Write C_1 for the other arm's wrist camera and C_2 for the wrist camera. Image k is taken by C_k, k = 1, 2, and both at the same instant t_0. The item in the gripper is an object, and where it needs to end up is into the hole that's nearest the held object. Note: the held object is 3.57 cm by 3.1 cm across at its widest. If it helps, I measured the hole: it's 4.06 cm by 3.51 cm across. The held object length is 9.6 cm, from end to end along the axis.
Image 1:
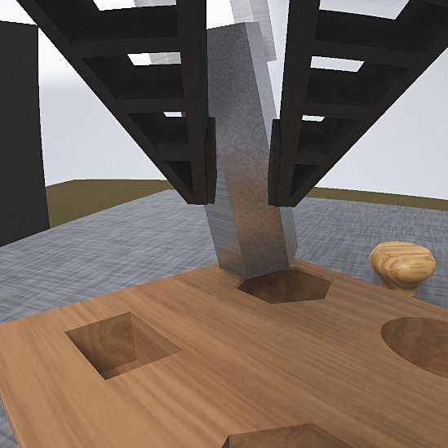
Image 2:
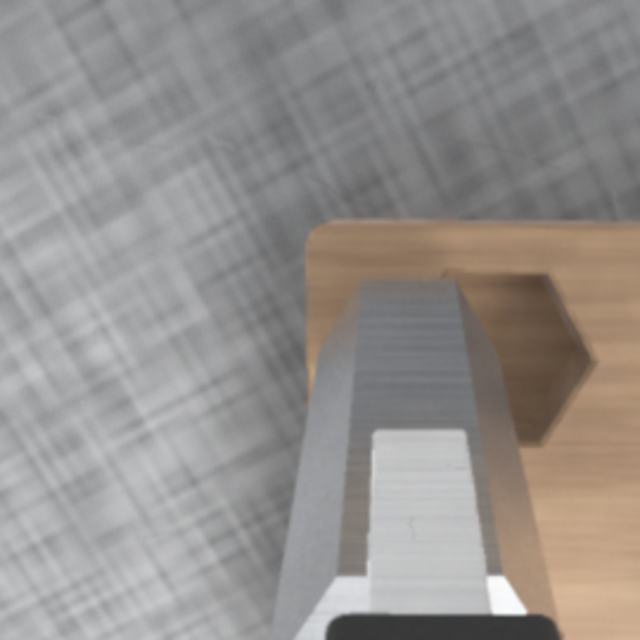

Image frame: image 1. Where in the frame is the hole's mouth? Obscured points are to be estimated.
[285, 283]
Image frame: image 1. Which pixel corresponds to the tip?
[259, 257]
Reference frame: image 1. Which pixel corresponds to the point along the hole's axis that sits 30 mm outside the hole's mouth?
[287, 210]
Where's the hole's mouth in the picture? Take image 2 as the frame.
[495, 360]
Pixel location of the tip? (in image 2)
[407, 353]
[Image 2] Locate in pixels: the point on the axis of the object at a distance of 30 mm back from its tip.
[409, 422]
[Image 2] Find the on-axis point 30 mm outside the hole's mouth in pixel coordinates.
[511, 387]
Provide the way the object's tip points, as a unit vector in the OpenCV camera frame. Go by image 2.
[0.00, -0.49, 0.87]
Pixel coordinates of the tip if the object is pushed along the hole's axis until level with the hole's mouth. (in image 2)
[407, 348]
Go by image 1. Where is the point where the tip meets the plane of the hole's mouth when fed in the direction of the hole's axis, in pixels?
[259, 270]
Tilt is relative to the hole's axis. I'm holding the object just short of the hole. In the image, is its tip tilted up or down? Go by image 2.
Up
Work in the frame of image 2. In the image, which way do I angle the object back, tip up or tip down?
Tip down
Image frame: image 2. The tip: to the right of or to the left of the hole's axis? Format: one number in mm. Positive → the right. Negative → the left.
-18.1
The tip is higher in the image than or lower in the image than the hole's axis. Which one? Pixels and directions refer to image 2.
higher
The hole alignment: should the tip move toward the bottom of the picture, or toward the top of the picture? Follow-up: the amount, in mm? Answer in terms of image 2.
down, 2.4 mm
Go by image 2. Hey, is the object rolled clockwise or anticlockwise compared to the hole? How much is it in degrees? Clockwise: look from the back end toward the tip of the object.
0°
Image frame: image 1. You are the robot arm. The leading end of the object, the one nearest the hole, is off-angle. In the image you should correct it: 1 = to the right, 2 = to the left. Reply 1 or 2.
2
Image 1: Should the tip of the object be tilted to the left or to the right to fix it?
The tip should be tilted to the left.
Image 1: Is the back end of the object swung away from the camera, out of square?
No
